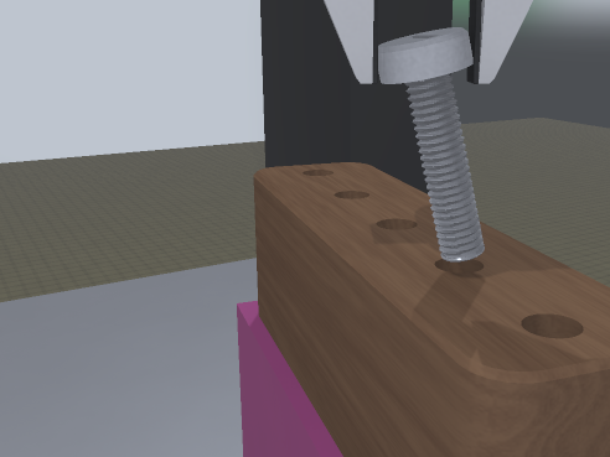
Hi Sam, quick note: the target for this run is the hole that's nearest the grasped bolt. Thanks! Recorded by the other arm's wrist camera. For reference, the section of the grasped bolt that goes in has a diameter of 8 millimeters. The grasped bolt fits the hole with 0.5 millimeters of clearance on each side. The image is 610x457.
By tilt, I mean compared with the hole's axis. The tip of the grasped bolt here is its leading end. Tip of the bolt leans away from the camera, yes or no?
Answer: Yes
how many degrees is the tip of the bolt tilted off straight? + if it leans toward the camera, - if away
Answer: -4.9°
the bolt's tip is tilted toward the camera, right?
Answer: no
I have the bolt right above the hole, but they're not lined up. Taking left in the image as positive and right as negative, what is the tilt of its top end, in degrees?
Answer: 12.4°
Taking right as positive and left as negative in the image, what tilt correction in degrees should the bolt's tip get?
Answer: -12.4°
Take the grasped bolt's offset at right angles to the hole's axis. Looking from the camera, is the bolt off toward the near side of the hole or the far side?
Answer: Near side
